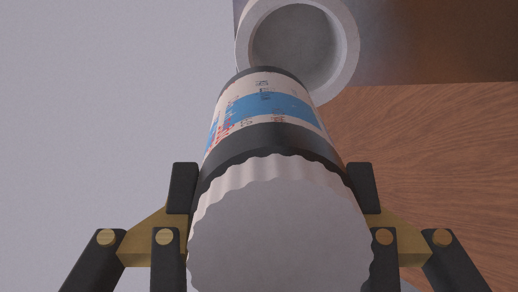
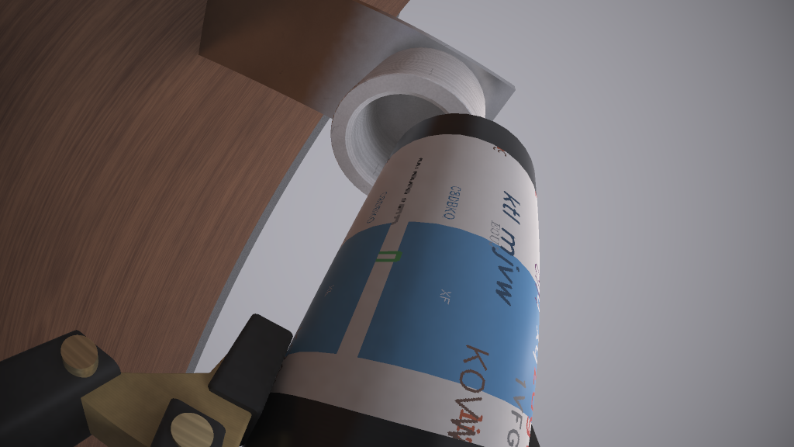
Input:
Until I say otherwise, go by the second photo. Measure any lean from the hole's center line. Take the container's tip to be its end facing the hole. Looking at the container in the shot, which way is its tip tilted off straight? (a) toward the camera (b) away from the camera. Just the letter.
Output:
a

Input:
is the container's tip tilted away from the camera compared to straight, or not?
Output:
no

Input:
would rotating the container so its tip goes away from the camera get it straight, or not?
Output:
yes

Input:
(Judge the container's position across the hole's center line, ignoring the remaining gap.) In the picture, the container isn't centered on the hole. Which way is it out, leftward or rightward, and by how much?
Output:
Rightward, 22.3 mm

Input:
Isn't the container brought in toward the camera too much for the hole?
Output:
Yes
